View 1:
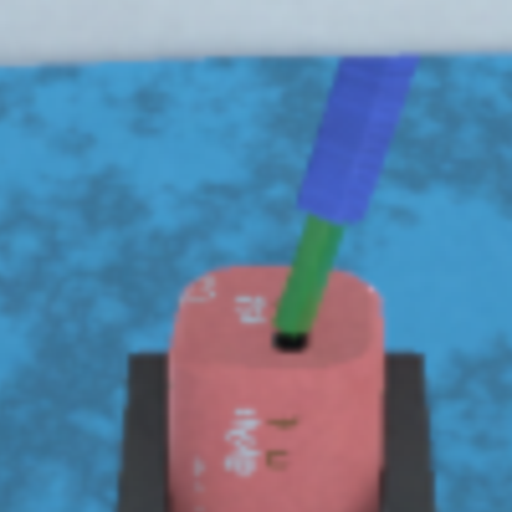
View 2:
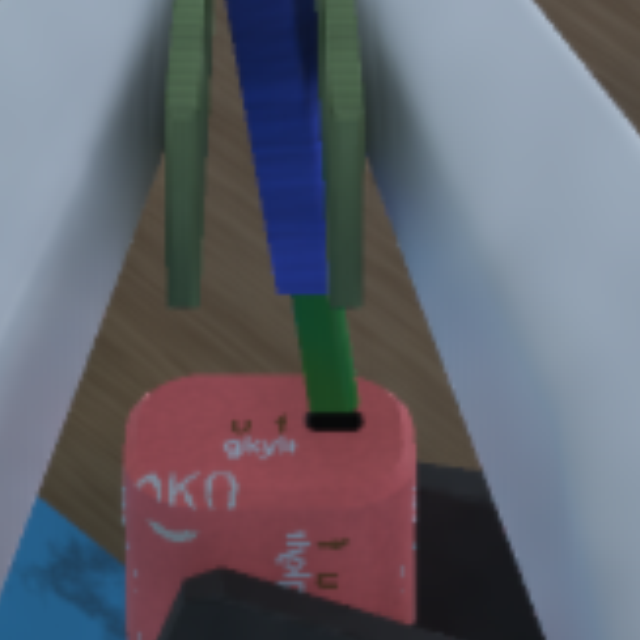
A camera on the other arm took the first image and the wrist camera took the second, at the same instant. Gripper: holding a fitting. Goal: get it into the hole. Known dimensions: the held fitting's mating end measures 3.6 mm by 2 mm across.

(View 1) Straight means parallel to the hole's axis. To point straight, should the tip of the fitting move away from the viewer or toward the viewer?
away
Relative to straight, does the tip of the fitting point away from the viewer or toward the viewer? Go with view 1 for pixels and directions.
toward
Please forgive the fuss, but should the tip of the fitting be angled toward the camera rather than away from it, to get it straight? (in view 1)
No
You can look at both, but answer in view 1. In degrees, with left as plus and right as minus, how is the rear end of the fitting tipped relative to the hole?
-17°
